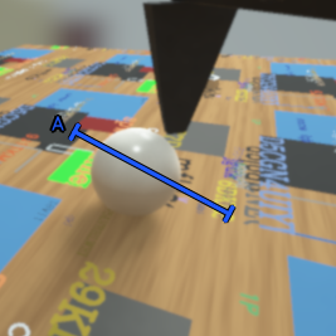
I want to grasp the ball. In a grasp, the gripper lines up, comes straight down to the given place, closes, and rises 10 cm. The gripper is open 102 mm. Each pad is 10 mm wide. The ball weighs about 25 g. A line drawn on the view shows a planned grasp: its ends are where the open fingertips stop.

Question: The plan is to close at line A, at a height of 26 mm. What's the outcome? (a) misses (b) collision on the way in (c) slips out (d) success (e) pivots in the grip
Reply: d
